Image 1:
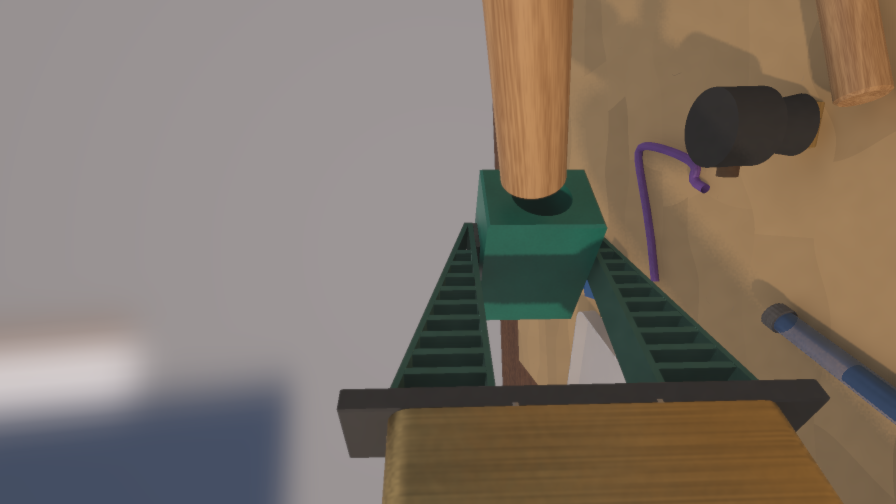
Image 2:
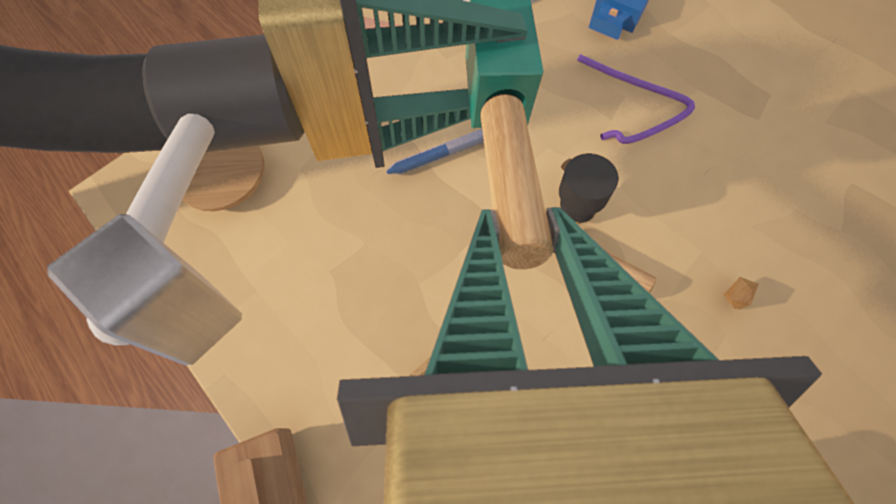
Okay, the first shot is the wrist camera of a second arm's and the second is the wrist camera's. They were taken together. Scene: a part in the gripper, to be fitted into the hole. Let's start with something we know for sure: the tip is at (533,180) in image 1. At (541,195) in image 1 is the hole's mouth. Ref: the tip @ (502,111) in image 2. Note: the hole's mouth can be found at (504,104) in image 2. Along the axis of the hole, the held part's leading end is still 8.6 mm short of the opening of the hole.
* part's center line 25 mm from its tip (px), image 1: (530,108)
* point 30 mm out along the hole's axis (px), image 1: (560,112)
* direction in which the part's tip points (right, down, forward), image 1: [0.17, 0.65, 0.74]
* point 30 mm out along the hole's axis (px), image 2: (511,155)
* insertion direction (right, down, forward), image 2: [-0.05, -0.92, 0.40]
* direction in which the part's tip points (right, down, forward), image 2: [-0.04, -0.82, 0.56]
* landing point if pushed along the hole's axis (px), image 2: (500,97)
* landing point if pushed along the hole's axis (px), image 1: (528,201)
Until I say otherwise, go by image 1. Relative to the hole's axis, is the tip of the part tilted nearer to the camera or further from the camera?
further
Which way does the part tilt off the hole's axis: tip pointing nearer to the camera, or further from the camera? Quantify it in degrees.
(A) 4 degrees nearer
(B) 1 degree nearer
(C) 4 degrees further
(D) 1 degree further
C
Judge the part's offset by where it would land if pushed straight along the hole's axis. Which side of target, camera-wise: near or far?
Near.
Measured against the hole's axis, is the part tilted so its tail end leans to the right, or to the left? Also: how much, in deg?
10 degrees left
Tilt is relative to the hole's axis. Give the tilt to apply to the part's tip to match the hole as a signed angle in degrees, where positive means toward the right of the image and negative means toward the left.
-10°
